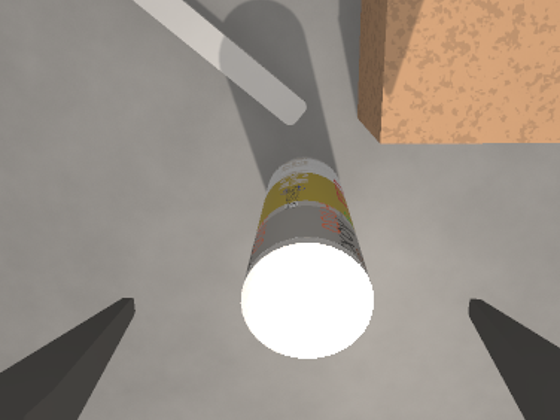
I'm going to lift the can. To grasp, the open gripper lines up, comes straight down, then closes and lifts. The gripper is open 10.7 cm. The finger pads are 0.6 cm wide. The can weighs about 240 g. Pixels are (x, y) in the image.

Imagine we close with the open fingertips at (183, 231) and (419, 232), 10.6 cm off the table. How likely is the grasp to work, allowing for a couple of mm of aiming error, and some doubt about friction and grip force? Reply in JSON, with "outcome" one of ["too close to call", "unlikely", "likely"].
{"outcome": "too close to call"}
